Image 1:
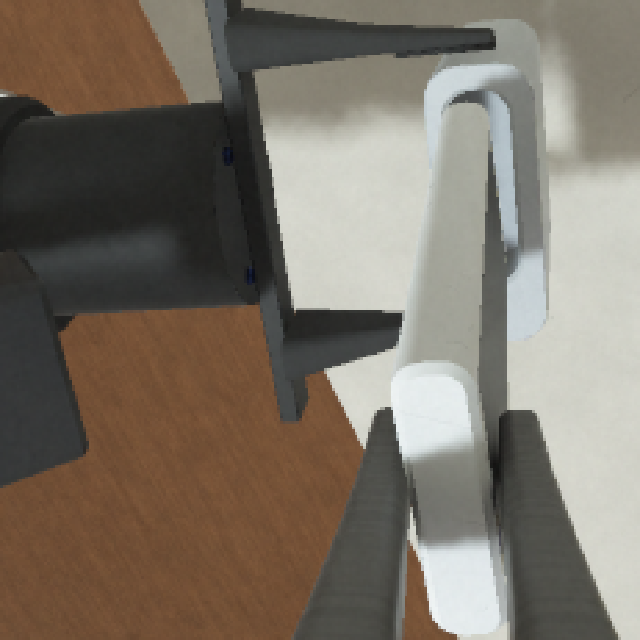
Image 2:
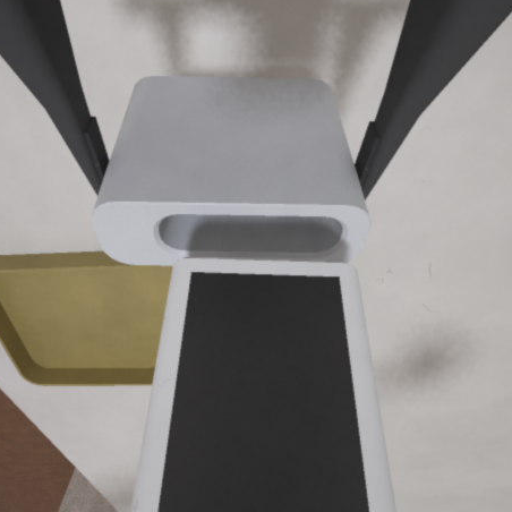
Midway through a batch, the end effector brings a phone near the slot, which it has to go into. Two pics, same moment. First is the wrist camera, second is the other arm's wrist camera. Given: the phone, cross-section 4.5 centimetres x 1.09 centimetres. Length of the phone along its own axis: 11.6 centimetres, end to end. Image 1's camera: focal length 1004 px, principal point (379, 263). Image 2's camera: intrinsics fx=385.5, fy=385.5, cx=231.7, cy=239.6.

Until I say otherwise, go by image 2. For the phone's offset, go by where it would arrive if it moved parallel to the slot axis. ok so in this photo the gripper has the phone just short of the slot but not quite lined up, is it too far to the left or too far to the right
too far to the right

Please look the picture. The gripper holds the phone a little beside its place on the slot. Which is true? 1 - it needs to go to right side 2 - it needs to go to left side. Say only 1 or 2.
2

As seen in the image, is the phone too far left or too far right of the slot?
Too far right

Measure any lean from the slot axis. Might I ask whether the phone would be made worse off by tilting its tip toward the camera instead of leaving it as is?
Yes

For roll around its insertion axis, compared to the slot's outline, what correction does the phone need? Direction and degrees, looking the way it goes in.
Clockwise 2°

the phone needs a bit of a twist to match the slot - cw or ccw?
cw

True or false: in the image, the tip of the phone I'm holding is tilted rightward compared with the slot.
True

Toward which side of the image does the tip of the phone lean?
Right

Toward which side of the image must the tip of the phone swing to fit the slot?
Left

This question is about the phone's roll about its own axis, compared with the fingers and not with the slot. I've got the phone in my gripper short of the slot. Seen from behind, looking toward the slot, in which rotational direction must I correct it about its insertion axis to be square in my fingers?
Clockwise
